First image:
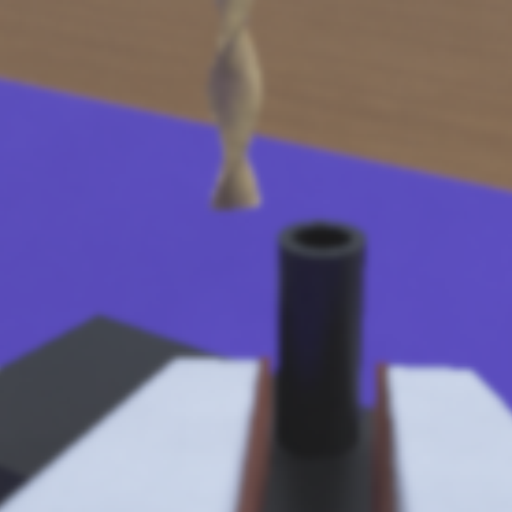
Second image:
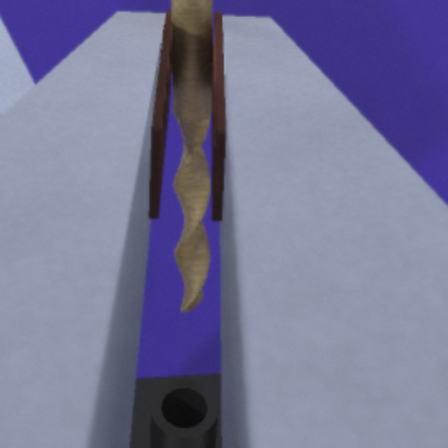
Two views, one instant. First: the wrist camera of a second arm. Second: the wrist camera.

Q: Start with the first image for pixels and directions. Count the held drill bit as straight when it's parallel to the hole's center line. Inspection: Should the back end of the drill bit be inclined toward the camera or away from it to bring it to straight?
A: The back end should be inclined 3° away from the camera.
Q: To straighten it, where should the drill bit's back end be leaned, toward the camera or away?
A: It should be leaned away from the camera.
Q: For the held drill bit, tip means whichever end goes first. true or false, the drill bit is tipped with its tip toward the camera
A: false
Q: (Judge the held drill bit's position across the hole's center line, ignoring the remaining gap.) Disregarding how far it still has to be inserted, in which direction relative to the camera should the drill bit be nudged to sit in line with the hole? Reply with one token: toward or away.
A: away
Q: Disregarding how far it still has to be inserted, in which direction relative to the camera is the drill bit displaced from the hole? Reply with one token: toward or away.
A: toward
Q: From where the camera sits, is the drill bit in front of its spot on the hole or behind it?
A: in front
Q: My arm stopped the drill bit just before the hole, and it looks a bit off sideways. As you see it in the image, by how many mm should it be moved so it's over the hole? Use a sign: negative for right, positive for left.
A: -9.6 mm
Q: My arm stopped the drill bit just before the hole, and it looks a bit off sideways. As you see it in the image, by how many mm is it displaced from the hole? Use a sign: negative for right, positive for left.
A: +9.6 mm
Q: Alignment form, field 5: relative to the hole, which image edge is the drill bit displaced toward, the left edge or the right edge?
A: Left edge
